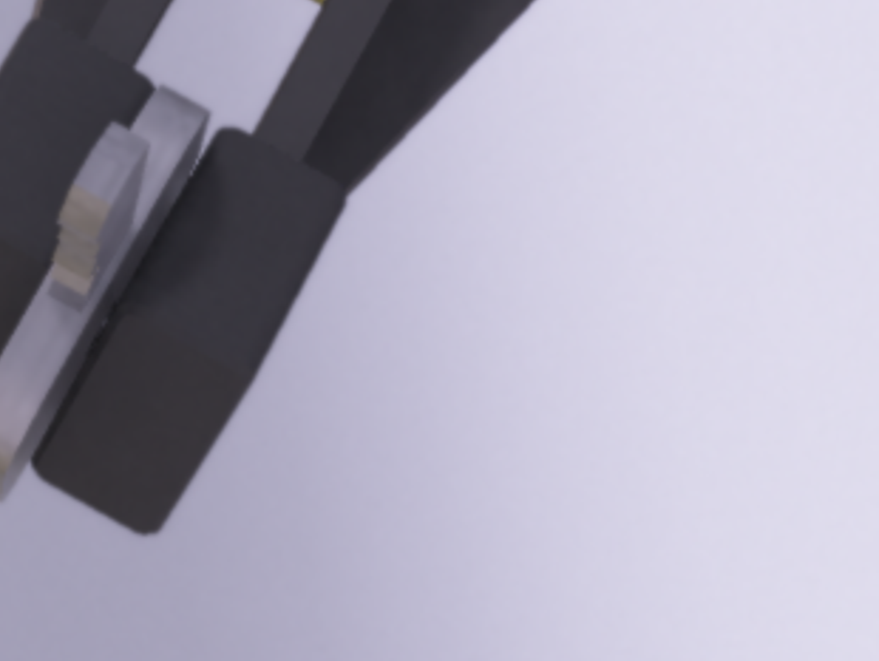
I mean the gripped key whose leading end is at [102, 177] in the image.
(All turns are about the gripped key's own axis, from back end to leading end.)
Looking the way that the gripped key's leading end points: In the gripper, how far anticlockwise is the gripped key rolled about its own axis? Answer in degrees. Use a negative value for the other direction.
0.3
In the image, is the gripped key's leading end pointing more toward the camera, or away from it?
toward
